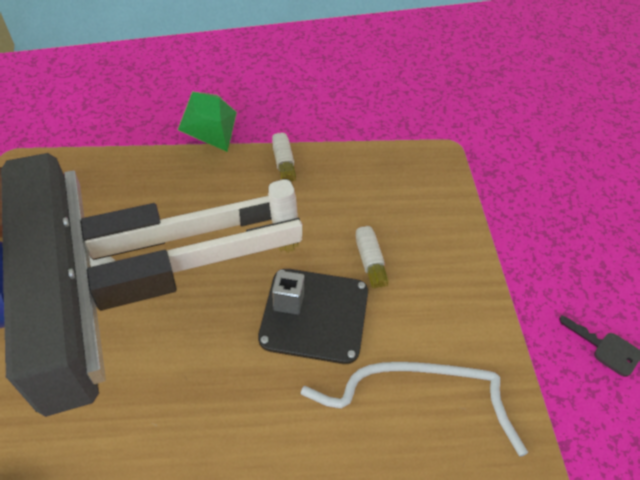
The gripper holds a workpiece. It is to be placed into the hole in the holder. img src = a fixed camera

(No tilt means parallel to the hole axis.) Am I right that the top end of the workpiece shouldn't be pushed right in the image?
No
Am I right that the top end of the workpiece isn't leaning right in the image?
Yes
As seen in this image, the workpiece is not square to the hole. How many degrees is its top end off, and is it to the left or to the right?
3 degrees, to the left
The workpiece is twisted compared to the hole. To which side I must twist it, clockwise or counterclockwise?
Clockwise
